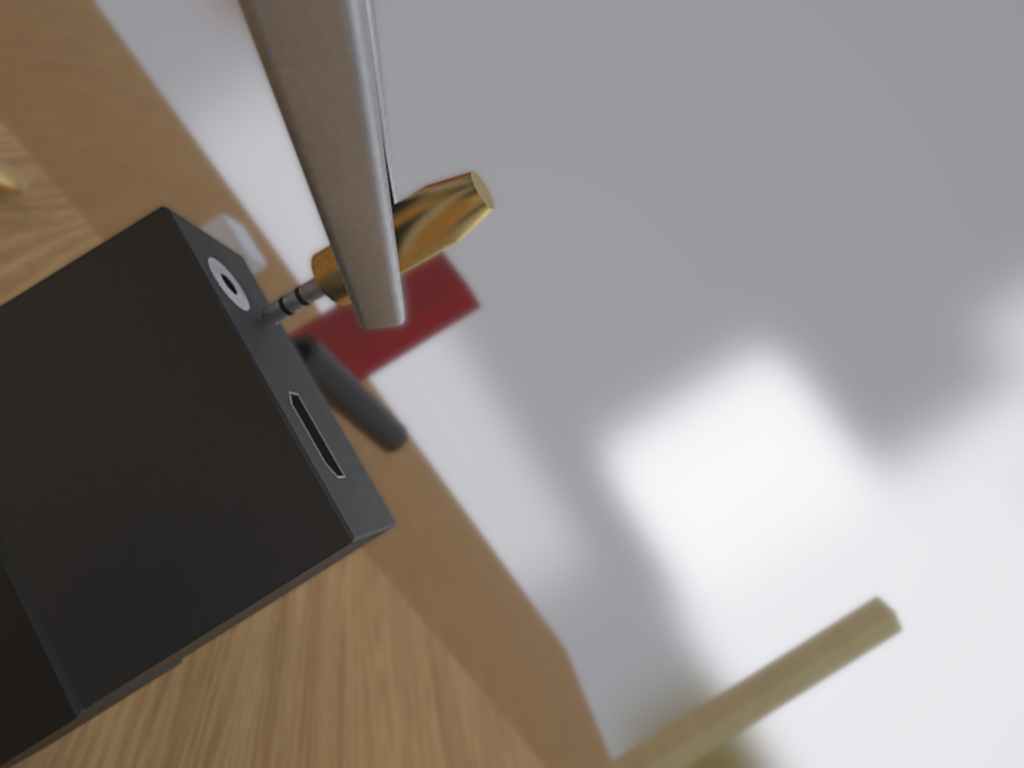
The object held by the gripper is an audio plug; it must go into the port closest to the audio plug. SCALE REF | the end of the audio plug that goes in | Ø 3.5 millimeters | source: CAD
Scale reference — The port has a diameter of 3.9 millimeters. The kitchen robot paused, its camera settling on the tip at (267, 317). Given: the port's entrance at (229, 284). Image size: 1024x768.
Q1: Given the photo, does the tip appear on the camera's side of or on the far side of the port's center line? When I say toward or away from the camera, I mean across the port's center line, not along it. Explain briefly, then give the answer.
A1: Tip at (267, 317), port at (229, 284)
Gap along the axis ≈ 0.6 mm
Pushed straight in, it lands at (264, 319)
Its miss has a component of 8.2 px away from the camera
Scale that way ≈ 1.56 px/mm
Offset = 8.2 / 1.56 = 5.3 mm
=> far side

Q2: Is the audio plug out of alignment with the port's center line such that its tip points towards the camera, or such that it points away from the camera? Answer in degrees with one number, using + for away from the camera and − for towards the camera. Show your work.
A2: If it were straight, the audio plug would be seen about 76° from end-on
It's seen about 55° from end-on
Its rear end leans 76 - 55 = 21° towards the camera, so its tip points away from the camera
=> +21
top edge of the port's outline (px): (221, 273)
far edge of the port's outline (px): (232, 283)
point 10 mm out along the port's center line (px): (283, 250)
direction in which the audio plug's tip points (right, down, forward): [-0.85, 0.40, 0.34]
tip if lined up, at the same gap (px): (232, 282)
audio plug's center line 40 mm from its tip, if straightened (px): (472, 190)
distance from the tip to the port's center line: 9.1 mm
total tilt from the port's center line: 21°
